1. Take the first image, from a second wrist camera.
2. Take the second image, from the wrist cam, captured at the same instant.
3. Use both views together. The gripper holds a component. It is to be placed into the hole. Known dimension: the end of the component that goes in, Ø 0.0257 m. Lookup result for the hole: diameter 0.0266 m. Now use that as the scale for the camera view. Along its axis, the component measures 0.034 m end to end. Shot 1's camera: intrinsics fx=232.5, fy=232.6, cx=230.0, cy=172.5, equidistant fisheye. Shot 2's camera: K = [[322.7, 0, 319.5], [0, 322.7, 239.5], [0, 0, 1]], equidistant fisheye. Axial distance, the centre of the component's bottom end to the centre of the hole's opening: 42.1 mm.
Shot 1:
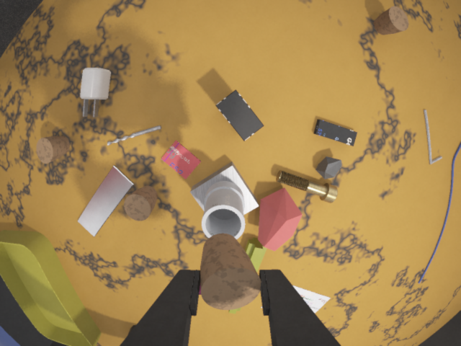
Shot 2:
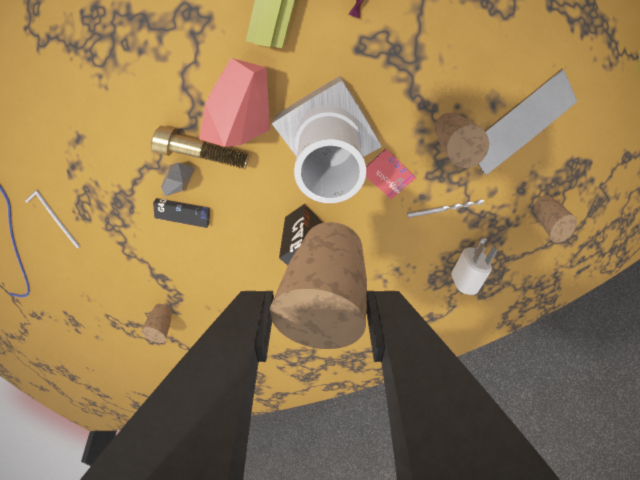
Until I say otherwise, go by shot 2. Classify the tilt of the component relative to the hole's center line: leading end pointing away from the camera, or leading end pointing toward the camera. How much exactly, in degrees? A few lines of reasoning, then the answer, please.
If it were straight, the component would be seen about 40° from end-on
It's seen about 40° from end-on
Its tail end leans 40 - 40 = 0°
Final answer: 0°

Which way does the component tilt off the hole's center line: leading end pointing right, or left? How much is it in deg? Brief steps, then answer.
Leading end at (333, 245)
30 mm back along its center line: (319, 311)
If it were straight, that would be at (336, 312)
The difference has a component of 17.1 px left
At about 3.49 px/mm, that's 17.1 / 3.49 = 4.9 mm
Its tail end leans asin(4.9 / 30) = 9° that way, so its leading end points right
Final answer: Right, 9°

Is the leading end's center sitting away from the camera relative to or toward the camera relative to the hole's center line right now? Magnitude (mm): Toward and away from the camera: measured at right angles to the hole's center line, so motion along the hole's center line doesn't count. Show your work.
Shot 2: leading end at (333, 245), hole at (330, 172)
Shot 1: leading end at (221, 248), hole at (223, 225)
Let g be the gap along the axis, d the offset away from shot 2's camera, and s the offset to the right in shot 2
s ≈ -0.4 mm
In shot 2 it looks 25.7 mm out along the axis: 0.45 g + 0.89 d = 25.7
In shot 1 it looks 13.6 mm out along the axis: 0.48 g - 0.87 d + 0.11 s = 13.6
Solving: g = 42.1 mm, d = 7.6 mm
Final answer: Away, 7.6 mm

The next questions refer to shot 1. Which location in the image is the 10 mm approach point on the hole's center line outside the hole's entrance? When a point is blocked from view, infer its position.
(223, 231)

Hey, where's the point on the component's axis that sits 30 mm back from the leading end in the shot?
(230, 284)

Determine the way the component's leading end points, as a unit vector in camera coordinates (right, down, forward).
[-0.17, -0.27, 0.95]

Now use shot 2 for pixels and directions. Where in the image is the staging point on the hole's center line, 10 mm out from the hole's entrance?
(330, 183)

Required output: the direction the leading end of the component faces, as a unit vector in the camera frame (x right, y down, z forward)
[0.16, -0.61, 0.77]

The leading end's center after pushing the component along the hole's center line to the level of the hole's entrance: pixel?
(330, 187)

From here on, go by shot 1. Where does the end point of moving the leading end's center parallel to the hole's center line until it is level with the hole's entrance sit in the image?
(223, 216)
